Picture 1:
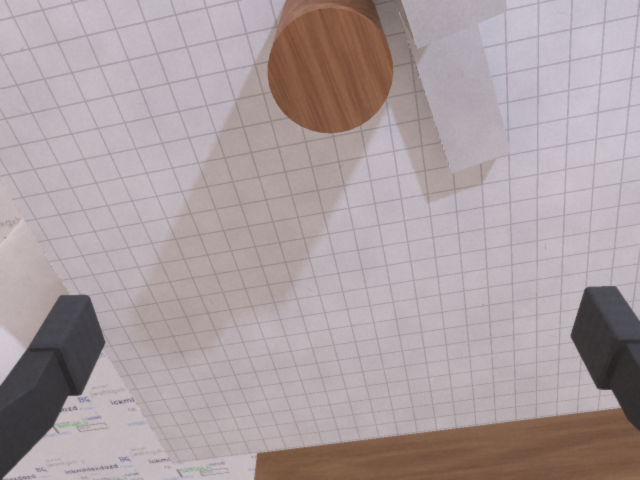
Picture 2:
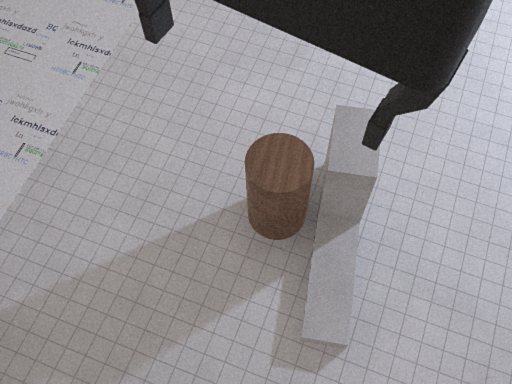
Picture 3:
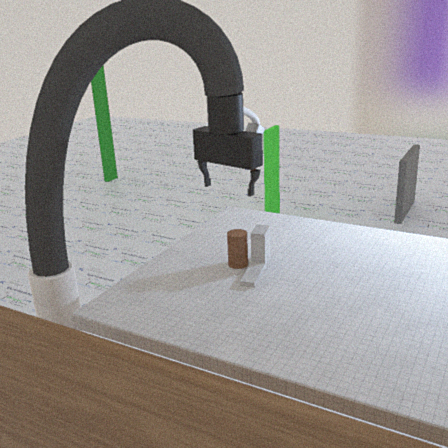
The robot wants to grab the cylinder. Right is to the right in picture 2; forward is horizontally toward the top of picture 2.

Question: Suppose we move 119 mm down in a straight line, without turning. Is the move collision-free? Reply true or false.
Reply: true
